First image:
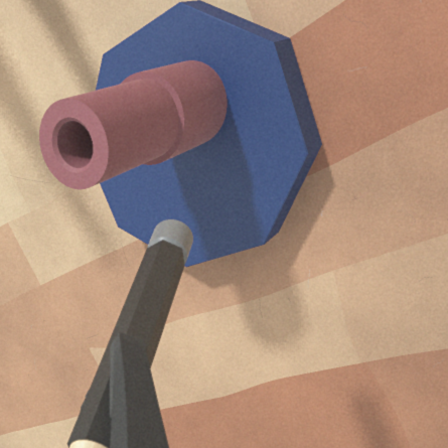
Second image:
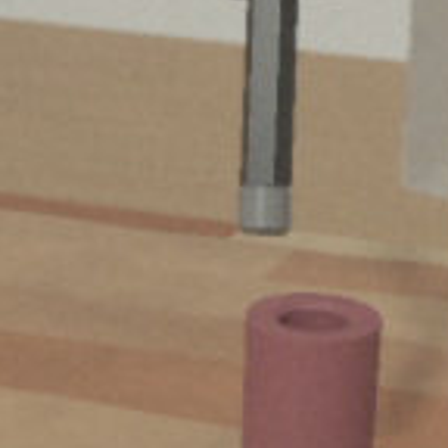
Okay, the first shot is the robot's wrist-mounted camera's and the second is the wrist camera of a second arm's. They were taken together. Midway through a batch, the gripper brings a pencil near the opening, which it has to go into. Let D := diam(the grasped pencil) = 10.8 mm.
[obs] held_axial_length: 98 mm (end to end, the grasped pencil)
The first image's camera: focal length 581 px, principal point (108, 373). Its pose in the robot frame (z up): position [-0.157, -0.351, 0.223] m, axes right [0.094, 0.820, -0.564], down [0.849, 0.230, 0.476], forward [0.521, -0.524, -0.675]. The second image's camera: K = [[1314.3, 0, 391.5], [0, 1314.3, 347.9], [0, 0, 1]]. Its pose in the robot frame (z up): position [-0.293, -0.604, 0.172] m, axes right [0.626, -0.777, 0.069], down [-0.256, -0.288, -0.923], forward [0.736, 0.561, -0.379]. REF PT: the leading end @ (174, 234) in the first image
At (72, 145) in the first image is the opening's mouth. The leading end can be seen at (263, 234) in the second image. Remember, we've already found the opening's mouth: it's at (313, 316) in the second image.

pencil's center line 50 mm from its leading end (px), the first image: (123, 370)
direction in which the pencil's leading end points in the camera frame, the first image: [0.29, -0.74, 0.61]
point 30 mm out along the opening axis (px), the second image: (322, 151)
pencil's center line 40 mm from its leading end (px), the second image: (271, 38)
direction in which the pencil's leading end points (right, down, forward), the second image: [-0.04, 1.00, 0.00]
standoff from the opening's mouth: 2.7 mm
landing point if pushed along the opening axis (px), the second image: (263, 246)
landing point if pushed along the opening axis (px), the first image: (178, 231)

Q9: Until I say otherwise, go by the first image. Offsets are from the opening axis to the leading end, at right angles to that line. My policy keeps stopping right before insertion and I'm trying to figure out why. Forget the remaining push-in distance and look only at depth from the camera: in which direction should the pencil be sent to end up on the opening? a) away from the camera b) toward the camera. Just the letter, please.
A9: a

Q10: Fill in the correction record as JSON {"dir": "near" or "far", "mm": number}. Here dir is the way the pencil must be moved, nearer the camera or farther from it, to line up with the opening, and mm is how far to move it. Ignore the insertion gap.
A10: {"dir": "far", "mm": 21.9}

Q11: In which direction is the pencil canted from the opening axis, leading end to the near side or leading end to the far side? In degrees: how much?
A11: far side, 8°

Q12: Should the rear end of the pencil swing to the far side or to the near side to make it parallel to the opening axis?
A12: far side

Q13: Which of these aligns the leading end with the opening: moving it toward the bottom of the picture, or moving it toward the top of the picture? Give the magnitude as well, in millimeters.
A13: up, 33.0 mm

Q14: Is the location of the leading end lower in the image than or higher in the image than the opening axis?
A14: lower

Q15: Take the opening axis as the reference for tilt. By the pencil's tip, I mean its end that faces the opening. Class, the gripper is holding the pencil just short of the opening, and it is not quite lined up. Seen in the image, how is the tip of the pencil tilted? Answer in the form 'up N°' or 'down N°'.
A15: up 21°

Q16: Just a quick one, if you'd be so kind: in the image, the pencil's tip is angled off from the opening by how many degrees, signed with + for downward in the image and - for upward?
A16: -21°
